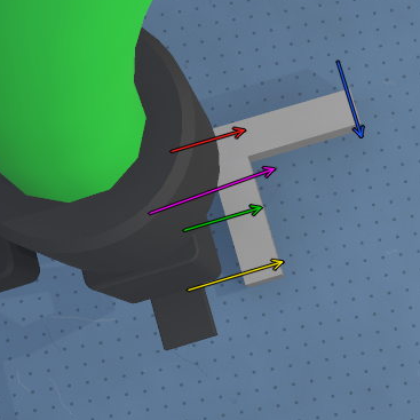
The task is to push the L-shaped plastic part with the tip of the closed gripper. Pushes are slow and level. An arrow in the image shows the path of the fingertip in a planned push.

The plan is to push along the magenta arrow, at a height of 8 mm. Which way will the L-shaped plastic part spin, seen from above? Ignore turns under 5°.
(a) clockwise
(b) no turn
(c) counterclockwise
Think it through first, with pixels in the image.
The push goes from (149, 213) to (273, 169).
In the image, it goes mostly right.
The center of mass is at (267, 171).
The push's line passes through the center of mass.
Pushing right, through the center of mass, slides it with almost no turn.
Answer: b
